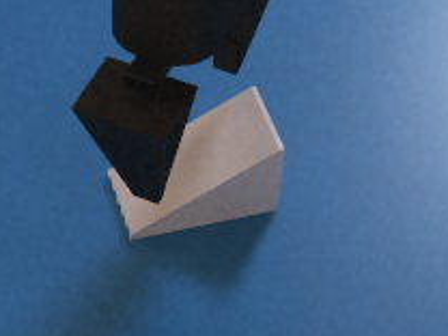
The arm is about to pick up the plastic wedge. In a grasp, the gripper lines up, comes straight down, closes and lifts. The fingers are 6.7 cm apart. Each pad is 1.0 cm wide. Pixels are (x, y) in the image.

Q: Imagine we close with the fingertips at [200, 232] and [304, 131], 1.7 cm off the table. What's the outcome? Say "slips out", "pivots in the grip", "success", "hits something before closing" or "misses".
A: slips out
